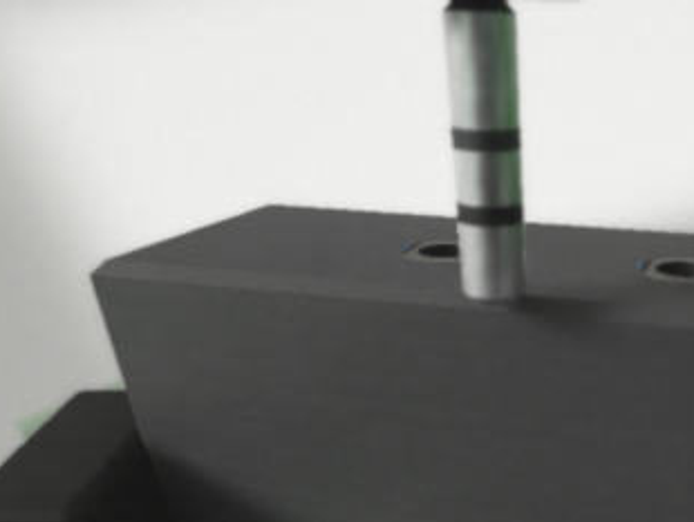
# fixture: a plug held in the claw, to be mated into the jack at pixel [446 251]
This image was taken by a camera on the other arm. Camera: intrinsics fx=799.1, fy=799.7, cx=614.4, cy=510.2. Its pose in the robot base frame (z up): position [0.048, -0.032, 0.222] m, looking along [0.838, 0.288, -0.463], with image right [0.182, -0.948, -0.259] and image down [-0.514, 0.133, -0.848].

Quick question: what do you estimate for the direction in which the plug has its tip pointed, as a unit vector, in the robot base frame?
[0.00, 0.29, -0.96]
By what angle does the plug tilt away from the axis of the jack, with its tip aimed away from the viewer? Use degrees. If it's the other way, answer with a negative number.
0
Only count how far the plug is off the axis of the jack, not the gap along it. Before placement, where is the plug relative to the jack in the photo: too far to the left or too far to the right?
It's too far to the right.
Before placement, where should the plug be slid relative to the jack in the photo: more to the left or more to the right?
It should be slid more to the left.
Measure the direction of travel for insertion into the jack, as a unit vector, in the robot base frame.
[0.00, 0.29, -0.96]
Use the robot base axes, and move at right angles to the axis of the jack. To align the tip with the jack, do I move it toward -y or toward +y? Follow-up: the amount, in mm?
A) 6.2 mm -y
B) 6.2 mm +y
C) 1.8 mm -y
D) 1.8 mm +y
B
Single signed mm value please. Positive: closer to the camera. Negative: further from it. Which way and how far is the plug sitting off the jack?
11.3
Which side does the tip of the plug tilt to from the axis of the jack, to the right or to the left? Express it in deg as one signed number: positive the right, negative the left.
0
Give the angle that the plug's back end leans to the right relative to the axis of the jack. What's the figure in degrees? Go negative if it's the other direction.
0
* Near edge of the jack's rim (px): (446, 258)
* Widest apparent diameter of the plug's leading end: 44 px
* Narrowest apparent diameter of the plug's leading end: 13 px
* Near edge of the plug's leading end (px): (496, 305)
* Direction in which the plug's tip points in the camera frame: [-0.02, 0.85, 0.53]
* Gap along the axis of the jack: 0.1 mm
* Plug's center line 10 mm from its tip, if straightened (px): (484, 96)
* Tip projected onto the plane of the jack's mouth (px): (495, 301)
